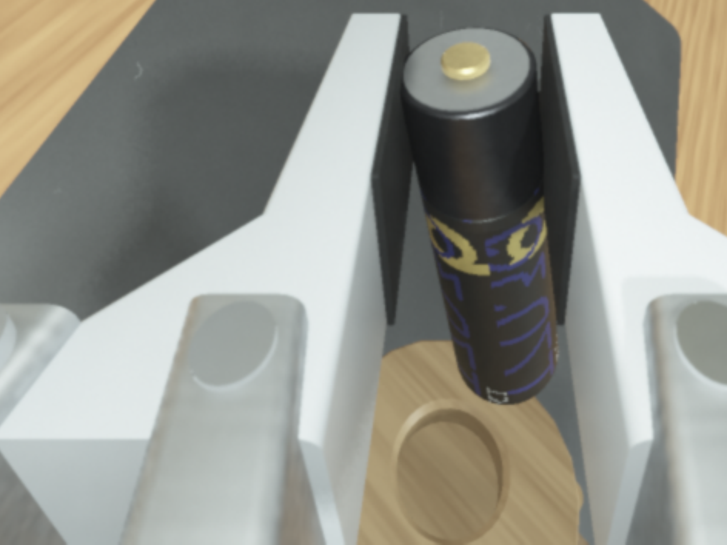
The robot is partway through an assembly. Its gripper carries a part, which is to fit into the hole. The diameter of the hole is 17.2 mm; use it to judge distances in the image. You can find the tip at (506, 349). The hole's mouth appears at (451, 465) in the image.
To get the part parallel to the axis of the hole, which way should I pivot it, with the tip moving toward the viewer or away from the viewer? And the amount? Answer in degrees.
Toward, 5.9 degrees
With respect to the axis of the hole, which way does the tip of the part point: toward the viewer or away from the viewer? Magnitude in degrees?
Away, 5.9 degrees
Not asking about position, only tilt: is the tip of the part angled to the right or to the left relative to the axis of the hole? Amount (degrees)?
Right, 14.8 degrees
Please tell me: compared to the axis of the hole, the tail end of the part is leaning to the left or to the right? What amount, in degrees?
Left, 14.8 degrees
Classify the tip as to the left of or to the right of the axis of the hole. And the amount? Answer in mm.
Right, 2.5 mm
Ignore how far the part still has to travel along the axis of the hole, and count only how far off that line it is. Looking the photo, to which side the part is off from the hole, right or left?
Right
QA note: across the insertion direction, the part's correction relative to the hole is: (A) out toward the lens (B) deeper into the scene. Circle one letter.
A
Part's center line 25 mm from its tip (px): (489, 229)
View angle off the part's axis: 29.2 degrees
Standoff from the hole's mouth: 29.7 mm
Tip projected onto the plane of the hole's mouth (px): (471, 456)
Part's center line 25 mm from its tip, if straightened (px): (546, 229)
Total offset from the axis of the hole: 3.5 mm
